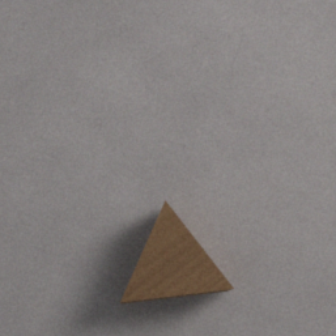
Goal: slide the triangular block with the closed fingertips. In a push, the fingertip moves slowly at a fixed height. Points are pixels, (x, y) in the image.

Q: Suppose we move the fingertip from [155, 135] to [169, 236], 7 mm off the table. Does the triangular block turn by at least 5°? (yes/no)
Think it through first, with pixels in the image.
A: In the image, it goes mostly down.
The center of mass is at [171, 264].
The push's line passes through the center of mass.
Pushing down, through the center of mass, slides it with almost no turn.
Answer: no
